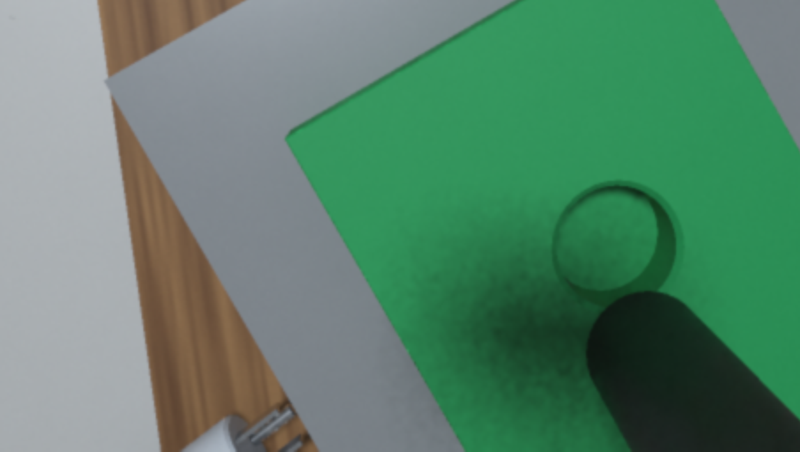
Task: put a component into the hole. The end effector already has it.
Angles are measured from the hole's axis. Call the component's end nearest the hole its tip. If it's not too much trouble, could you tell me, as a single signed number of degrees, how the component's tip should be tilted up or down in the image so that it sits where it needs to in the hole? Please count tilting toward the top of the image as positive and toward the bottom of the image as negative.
-2°
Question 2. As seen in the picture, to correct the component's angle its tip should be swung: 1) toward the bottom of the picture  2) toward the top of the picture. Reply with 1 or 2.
1
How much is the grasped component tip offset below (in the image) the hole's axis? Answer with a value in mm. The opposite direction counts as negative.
23.3
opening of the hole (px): (618, 248)
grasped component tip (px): (646, 352)
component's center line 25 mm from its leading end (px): (675, 391)
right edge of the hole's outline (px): (678, 247)
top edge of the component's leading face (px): (647, 290)
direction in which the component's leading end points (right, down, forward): [-0.08, -0.02, 1.00]
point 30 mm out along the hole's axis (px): (648, 275)
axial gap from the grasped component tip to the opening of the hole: 17.9 mm
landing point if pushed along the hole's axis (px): (628, 331)
